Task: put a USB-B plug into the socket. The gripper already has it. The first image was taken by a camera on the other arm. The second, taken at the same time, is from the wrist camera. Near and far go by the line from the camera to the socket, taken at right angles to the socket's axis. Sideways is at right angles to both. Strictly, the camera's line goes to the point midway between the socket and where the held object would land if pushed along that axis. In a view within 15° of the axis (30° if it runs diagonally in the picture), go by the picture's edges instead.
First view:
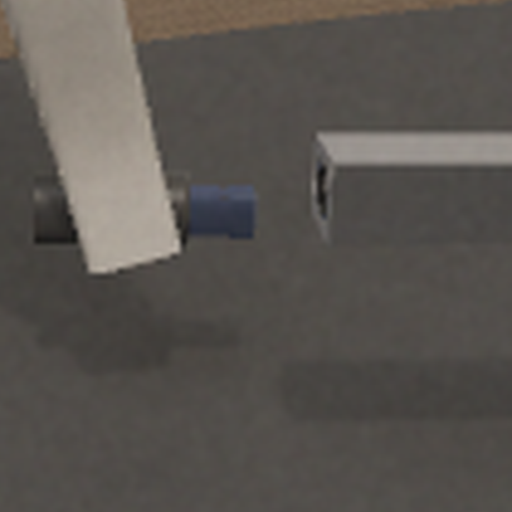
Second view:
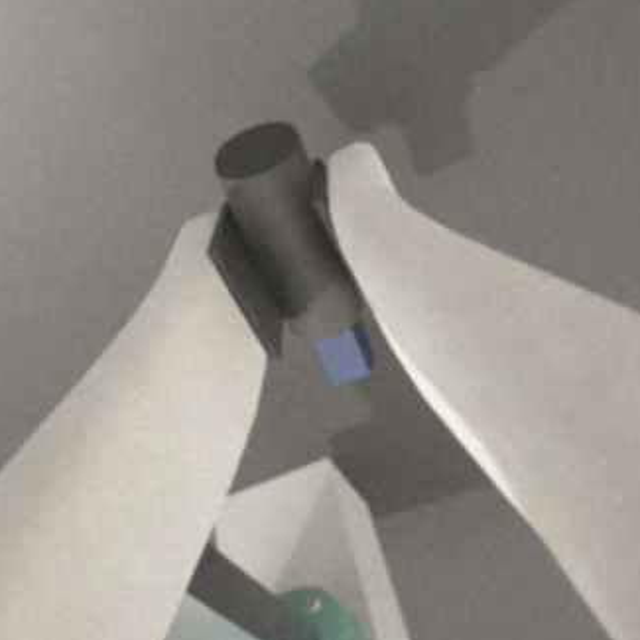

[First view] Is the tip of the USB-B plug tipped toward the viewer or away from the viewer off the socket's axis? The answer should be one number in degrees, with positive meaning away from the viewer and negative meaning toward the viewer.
-5.8
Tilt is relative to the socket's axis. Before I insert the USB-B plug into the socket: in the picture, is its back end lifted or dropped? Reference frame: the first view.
Lifted
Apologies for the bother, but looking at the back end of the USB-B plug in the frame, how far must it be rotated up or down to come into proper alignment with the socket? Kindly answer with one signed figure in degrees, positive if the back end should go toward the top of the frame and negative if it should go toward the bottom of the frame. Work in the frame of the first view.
-1.6°
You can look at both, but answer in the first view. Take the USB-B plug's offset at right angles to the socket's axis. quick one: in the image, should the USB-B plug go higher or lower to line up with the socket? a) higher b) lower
a
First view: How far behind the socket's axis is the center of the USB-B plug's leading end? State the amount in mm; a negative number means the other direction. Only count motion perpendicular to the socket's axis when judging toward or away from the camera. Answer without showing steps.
44.6
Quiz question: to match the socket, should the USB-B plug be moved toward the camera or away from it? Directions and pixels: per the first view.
Toward it
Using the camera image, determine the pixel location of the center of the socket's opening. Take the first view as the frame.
(322, 188)
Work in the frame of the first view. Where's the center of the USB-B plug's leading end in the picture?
(254, 210)
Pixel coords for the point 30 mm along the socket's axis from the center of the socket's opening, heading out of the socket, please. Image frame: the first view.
(131, 190)
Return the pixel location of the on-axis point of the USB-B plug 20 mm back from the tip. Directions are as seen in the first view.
(144, 209)
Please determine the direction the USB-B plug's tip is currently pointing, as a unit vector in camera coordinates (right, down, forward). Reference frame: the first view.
[1.00, 0.01, 0.02]
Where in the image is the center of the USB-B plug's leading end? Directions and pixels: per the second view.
(348, 363)
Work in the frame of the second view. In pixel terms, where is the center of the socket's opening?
(138, 563)
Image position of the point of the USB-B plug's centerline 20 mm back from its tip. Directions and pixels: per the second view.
(307, 269)
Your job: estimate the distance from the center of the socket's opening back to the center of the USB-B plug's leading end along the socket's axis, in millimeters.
3.7
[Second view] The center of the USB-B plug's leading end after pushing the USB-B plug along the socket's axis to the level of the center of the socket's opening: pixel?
(357, 377)
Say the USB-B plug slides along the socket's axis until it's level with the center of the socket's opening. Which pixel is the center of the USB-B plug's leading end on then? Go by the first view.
(274, 210)
